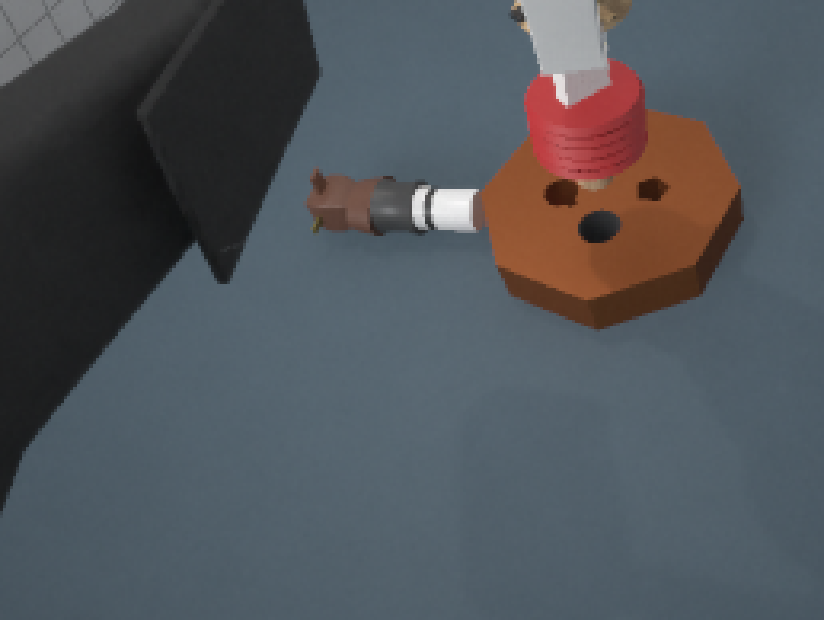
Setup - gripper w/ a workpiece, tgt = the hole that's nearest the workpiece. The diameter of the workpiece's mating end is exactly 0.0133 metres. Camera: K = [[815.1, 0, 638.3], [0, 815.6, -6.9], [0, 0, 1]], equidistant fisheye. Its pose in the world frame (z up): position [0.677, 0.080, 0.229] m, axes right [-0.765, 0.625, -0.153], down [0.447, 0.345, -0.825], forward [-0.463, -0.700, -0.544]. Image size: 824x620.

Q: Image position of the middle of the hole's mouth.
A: [599, 226]

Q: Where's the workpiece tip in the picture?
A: [595, 175]

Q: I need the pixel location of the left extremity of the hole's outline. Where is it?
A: [578, 232]

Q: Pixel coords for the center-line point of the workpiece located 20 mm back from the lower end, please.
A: [589, 131]

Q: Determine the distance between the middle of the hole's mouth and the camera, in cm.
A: 28.3 cm

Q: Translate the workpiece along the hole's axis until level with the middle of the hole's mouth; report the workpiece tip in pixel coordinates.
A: [607, 219]

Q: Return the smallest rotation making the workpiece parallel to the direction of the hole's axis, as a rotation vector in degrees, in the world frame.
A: [3, 4, 0]

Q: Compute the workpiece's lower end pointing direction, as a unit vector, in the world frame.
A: [0.07, -0.06, -1.00]

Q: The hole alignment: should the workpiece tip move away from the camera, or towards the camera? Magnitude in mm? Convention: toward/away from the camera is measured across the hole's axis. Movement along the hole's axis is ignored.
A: 2 mm towards

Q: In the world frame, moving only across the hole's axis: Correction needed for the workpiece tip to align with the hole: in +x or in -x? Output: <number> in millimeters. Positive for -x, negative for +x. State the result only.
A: -4

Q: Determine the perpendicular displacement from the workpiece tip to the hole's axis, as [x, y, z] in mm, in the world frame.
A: [4.1, 0.7, 0.0]

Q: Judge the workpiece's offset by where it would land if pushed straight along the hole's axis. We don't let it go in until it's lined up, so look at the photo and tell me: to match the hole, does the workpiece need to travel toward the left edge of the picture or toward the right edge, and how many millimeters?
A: Toward the left edge, 3 mm

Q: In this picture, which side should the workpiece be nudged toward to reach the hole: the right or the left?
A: It should be nudged toward the left.

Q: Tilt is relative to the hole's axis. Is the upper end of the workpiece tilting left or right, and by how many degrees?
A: Right, 5 degrees
